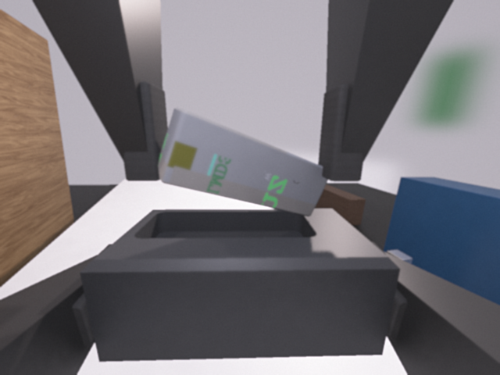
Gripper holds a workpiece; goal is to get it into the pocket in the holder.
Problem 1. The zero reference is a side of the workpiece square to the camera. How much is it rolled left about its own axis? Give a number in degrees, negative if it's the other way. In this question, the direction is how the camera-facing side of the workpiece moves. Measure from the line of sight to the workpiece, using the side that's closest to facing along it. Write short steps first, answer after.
Across its leading end, its midline runs from (160, 172) to (295, 206)
Square to the camera, that would run from (168, 164) to (309, 220)
So it's rolled about 28° right
Answer: -28
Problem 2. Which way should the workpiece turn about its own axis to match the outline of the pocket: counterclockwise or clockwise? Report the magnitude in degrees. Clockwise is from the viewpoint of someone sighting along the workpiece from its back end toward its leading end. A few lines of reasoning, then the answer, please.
Across its leading end, its midline runs from (160, 172) to (295, 206)
Matched to the pocket, that would run from (165, 165) to (308, 218)
So it's rolled about 23° counterclockwise
Answer: clockwise, 23°
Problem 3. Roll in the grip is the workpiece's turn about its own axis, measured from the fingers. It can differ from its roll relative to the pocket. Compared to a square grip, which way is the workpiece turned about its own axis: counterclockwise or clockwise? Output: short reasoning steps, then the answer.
Across its leading end, its midline runs from (160, 172) to (295, 206)
Square in the fingers, that would run from (165, 165) to (308, 218)
So it's rolled about 24° counterclockwise
Answer: counterclockwise
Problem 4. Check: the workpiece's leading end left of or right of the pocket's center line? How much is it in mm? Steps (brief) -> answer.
Leading end at (239, 192), pocket at (228, 222)
Gap along the axis ≈ 12.1 mm
Pushed straight in, it lands at (239, 222)
Its miss has a component of 11.3 px right
Scale that way ≈ 2.54 px/mm
Offset = 11.3 / 2.54 = 4.4 mm
Answer: right, 4.4 mm
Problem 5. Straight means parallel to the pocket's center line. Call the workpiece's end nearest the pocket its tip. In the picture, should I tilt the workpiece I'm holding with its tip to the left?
No
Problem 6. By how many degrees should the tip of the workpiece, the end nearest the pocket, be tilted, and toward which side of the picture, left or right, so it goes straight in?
21° to the right
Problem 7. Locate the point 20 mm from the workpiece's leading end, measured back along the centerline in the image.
(259, 143)
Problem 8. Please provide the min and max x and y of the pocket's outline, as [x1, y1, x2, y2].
[130, 211, 319, 238]
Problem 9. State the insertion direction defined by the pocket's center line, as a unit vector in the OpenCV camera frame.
[-0.01, 0.97, 0.25]
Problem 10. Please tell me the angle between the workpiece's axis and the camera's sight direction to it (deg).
76°
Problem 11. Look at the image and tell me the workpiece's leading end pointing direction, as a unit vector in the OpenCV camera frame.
[-0.37, 0.91, 0.21]
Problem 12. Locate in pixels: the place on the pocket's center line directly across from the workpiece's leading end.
(228, 193)
